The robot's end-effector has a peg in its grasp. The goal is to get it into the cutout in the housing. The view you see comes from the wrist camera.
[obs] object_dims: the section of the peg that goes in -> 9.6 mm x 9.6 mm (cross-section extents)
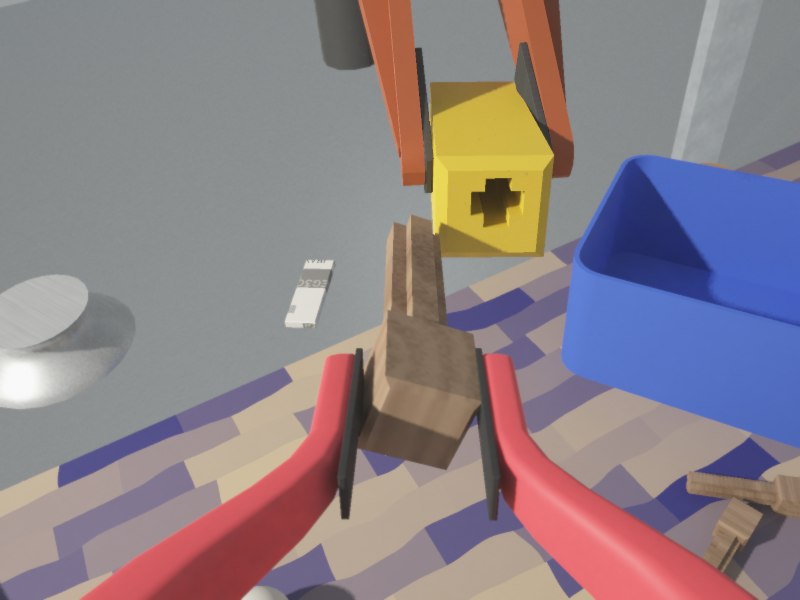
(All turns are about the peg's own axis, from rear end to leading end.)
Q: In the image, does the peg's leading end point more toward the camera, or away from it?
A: away
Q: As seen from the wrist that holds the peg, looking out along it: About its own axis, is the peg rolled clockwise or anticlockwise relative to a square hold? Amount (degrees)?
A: clockwise, 20 deg
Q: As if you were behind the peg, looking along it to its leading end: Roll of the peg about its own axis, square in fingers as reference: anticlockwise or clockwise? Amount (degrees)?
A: clockwise, 20 deg
